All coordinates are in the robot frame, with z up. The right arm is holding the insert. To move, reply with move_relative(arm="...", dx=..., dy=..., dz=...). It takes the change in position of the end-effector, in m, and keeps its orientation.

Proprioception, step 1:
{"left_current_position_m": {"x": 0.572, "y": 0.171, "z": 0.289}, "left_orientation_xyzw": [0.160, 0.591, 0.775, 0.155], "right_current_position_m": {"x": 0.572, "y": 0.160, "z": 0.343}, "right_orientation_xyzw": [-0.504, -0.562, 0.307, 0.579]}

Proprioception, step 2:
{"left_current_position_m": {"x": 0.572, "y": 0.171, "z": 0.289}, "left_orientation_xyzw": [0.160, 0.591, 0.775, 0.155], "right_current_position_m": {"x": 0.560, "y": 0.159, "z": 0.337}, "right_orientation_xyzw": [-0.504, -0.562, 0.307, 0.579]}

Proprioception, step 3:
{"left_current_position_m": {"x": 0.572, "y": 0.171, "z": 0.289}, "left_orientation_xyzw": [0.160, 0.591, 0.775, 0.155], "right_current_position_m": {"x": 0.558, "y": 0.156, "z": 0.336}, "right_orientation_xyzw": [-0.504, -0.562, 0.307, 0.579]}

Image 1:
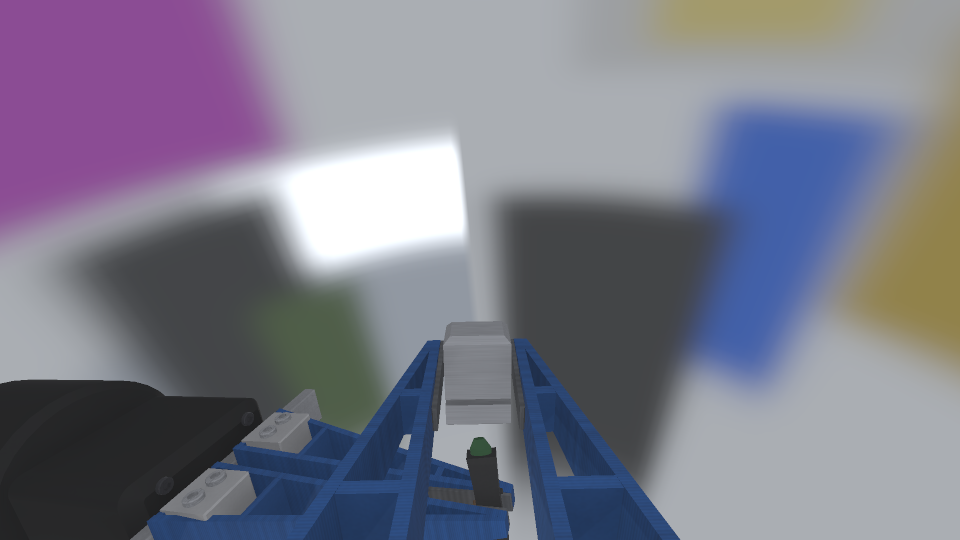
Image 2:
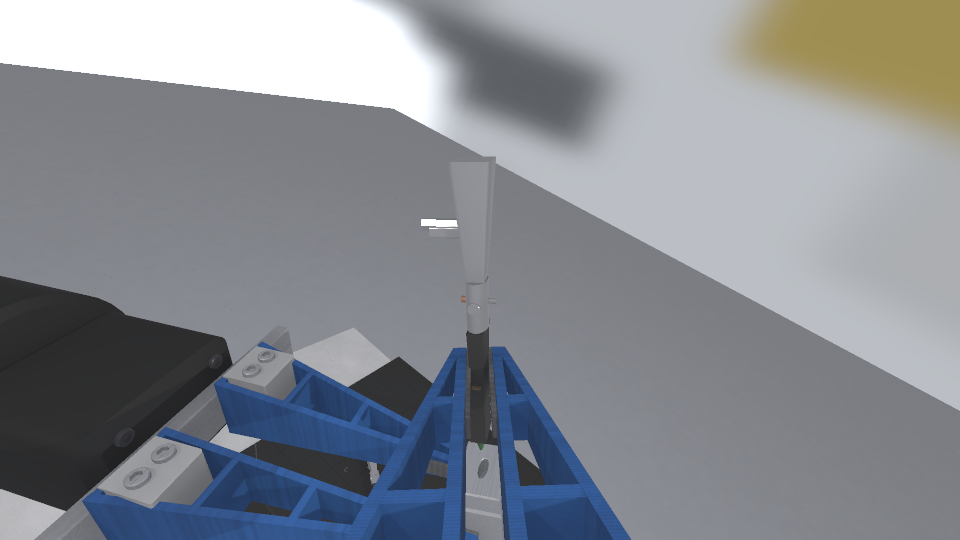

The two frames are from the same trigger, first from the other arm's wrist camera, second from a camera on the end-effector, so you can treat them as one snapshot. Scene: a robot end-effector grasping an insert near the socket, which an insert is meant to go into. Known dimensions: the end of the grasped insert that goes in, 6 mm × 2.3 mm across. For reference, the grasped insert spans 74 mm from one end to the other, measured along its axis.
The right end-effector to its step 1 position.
move_relative(arm="right", dx=0.014, dy=0.004, dz=0.007)
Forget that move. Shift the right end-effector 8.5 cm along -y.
move_relative(arm="right", dx=0.000, dy=-0.085, dz=0.000)
